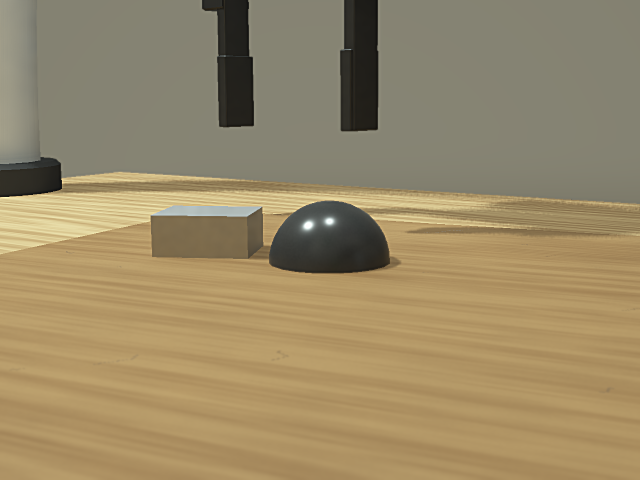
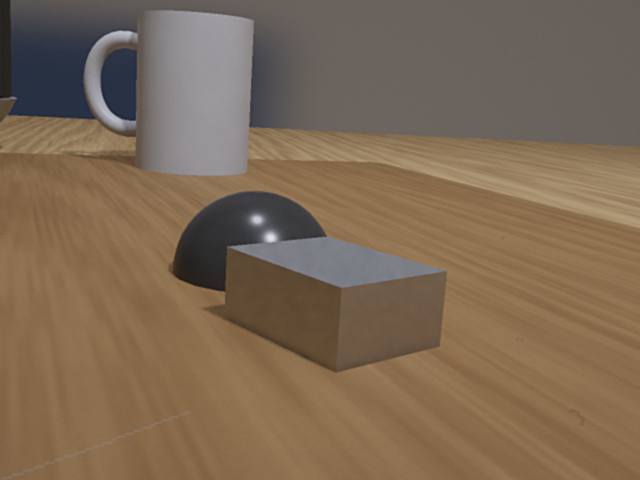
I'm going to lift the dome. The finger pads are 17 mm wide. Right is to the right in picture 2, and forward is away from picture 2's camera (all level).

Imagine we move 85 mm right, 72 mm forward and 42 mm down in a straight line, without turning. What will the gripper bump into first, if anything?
The dome
